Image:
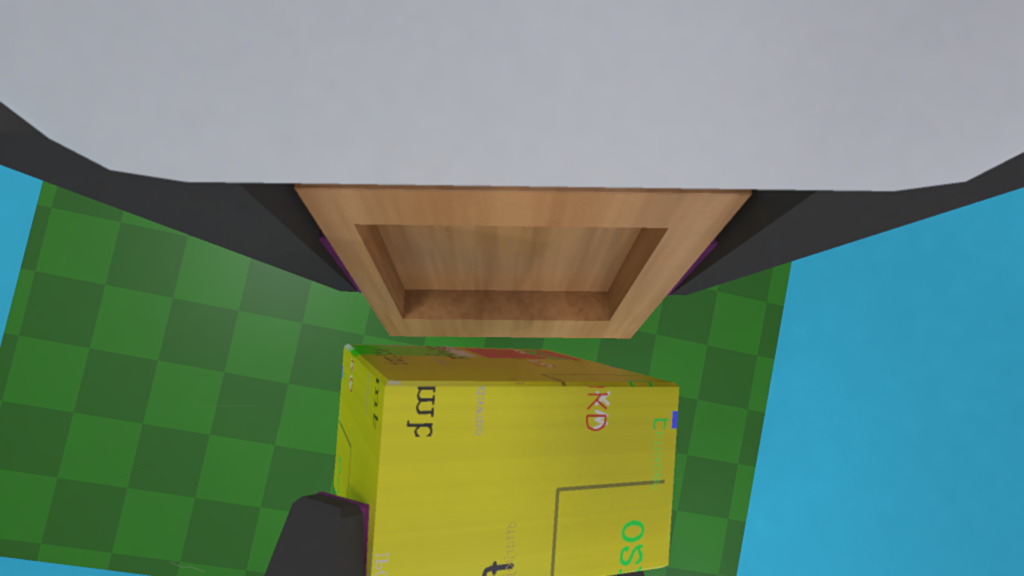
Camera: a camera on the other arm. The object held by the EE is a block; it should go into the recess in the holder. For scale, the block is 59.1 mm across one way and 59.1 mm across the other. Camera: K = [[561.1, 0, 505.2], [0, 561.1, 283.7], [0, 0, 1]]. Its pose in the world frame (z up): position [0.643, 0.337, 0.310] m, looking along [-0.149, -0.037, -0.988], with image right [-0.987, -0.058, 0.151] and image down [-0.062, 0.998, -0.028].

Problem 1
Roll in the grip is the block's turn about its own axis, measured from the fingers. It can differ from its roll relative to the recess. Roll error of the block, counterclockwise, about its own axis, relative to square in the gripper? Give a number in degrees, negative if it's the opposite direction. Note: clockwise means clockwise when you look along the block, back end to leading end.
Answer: 25
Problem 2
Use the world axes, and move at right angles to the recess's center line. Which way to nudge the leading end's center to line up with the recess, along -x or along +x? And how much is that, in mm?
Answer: 4 mm -x
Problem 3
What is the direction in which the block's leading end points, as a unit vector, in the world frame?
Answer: [-0.01, -1.00, 0.02]
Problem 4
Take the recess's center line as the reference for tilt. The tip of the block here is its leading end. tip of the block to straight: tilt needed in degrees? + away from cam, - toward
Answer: +20°
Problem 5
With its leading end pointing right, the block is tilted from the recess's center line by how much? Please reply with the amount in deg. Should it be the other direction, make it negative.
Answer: 3
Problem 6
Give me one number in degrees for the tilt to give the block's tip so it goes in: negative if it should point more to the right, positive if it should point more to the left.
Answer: +3°
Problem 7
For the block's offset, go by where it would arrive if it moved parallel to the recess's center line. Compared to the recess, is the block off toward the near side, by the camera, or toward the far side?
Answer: Toward the near side, 1 mm.
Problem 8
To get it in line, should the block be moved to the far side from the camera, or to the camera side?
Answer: To the far side from the camera, 1 mm.
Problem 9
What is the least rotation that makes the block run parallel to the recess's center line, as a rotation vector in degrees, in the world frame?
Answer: [20, 0, 0]
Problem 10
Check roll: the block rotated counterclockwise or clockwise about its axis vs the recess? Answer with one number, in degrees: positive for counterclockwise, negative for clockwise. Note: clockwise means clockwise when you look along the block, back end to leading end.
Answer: -22
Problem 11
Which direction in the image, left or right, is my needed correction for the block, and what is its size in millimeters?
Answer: Right, 4 mm
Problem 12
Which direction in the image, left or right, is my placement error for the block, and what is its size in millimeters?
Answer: Left, 4 mm
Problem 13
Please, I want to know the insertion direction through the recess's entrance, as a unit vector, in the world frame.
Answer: [0.00, -0.94, -0.33]
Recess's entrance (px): (508,282)
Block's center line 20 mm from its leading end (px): (484,447)
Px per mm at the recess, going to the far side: 1.5
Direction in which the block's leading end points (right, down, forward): [0.07, -1.00, 0.02]
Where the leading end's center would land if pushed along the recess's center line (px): (492,280)
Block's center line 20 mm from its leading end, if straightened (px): (489,450)
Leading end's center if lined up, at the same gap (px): (508,362)
